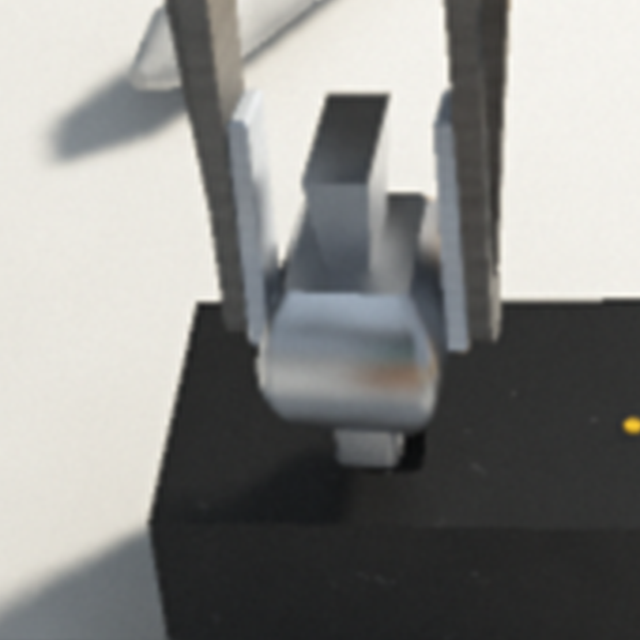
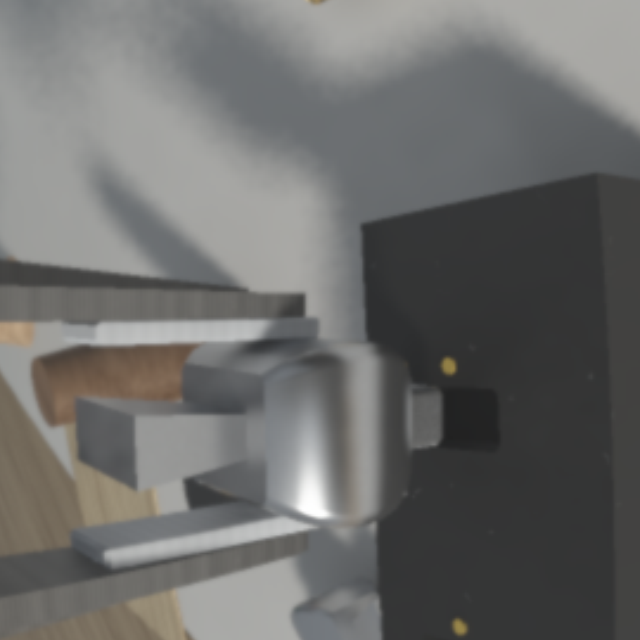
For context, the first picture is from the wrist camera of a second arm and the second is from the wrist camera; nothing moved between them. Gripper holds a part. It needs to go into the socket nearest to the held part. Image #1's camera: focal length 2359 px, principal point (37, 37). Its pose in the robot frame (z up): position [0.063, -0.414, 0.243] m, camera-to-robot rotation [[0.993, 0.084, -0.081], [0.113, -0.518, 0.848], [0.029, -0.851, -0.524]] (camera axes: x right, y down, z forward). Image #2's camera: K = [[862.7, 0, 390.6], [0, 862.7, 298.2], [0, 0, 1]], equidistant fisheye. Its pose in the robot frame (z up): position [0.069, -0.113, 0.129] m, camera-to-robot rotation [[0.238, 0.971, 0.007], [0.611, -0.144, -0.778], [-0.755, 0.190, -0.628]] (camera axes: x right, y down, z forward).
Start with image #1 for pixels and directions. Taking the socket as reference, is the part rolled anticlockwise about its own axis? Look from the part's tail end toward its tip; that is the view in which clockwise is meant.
No
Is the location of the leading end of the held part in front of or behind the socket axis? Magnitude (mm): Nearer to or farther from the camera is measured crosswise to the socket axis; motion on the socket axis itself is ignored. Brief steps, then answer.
Image #1: tip at (376, 424), socket at (393, 426)
Image #2: tip at (402, 409), socket at (452, 418)
Let g be the gap along the axis, d the offset away from image #1's camera, and s the offset to the right in image #1
s ≈ -2.0 mm
In image #1 it looks 0.4 mm out along the axis: 0.77 g + 0.64 d = 0.4
In image #2 it looks 6.2 mm out along the axis: 0.74 g - 0.68 d = 6.2
Solving: g = 4.3 mm, d = -4.5 mm
Final answer: 4.5 mm in front
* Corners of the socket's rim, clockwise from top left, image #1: (365, 382), (430, 382), (423, 472), (354, 471)
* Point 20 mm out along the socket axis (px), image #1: (380, 290)
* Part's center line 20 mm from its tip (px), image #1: (362, 285)
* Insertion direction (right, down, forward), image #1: [0.15, 0.86, 0.49]
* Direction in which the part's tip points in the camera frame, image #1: [0.15, 0.86, 0.49]
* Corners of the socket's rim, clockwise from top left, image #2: (409, 387), (497, 388), (500, 453), (412, 445)
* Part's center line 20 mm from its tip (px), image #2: (267, 424)
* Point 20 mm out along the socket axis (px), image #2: (322, 435)
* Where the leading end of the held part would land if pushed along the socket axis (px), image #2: (427, 407)
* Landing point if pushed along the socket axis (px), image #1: (379, 452)
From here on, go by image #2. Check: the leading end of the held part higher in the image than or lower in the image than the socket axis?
Higher
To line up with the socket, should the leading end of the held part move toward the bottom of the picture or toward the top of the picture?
Down
